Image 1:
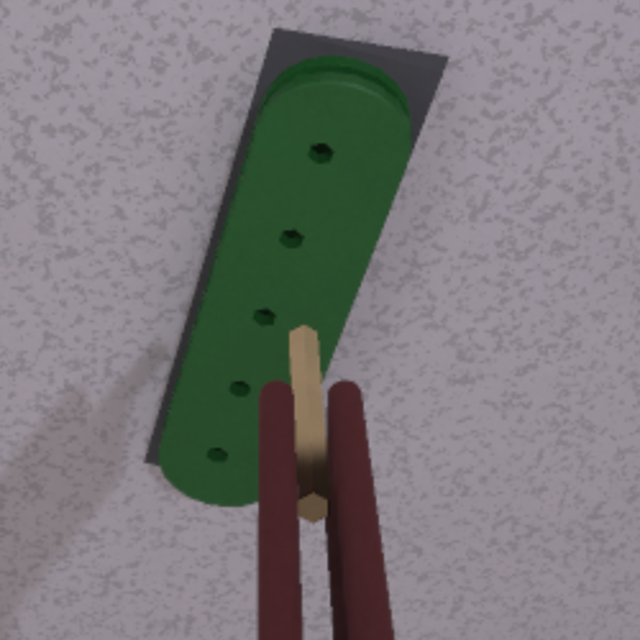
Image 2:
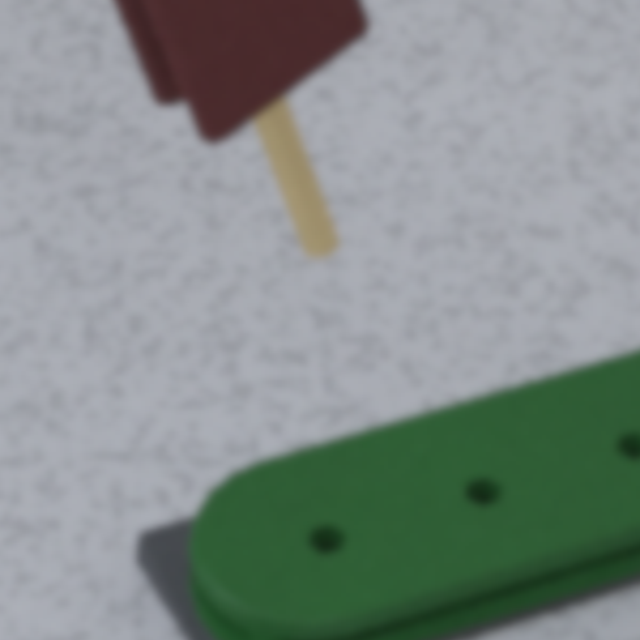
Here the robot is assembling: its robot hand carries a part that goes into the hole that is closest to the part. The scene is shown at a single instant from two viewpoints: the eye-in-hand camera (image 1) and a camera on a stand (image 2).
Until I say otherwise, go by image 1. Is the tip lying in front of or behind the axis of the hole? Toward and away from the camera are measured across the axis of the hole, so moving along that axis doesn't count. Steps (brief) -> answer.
Image 1: tip at (303, 338), hole at (320, 153)
Image 2: tip at (322, 245), hole at (326, 539)
Let g be the gap along the axis, d the offset away from image 1's camera, and s the offset to the right in image 1
s ≈ 0.2 mm
In image 1 it looks 23.0 mm out along the axis: 0.58 g + 0.81 d = 23.0
In image 2 it looks -1.4 mm across the axis (right is positive): 0.82 d - 0.57 s = -1.4
Solving: g = 41.8 mm, d = -1.6 mm
Answer: in front
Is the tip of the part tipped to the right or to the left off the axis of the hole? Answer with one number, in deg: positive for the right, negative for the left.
-4
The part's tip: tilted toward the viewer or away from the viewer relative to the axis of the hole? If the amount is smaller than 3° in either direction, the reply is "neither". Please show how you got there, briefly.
If it were straight, the part would be seen about 43° from end-on
It's seen about 28° from end-on
Its tail end leans 43 - 28 = 15° toward the viewer, so its tip points away from the viewer
Answer: away
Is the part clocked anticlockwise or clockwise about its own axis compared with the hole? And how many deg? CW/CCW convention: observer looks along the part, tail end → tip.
Hard to tell from this view: somewhere between 11° anticlockwise and 39° anticlockwise. A closer look or another angle would help.
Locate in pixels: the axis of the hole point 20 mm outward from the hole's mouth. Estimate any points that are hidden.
(312, 236)
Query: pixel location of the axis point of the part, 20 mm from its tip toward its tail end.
(308, 425)
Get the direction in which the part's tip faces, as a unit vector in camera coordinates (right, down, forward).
[0.00, -0.29, 0.96]
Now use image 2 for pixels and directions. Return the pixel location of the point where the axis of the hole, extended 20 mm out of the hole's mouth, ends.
(331, 401)
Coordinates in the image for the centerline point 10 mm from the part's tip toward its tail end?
(296, 177)
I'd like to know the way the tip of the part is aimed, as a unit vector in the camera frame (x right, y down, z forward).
[0.17, 0.69, 0.70]
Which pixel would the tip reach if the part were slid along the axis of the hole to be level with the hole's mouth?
(312, 544)
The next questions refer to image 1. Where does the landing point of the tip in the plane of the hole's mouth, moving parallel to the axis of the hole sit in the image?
(322, 145)
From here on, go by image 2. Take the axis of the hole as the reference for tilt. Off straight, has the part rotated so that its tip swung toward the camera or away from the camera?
Away from the camera
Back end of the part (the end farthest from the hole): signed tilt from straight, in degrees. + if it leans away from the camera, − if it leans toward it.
-5°
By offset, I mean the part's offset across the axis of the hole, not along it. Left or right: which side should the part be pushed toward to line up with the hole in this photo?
right
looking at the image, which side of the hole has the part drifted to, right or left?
left
